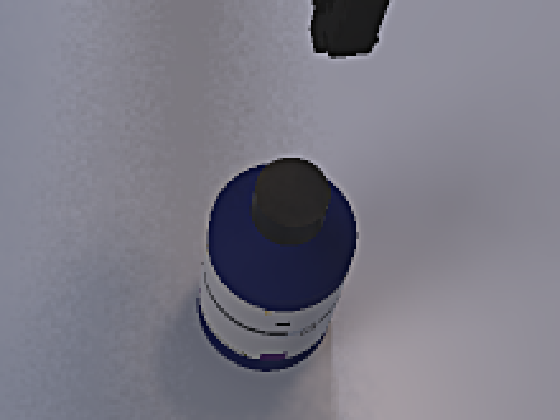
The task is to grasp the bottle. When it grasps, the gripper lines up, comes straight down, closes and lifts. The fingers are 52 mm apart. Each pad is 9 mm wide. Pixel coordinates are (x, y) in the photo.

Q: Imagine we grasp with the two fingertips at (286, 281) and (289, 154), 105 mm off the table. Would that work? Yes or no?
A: Yes
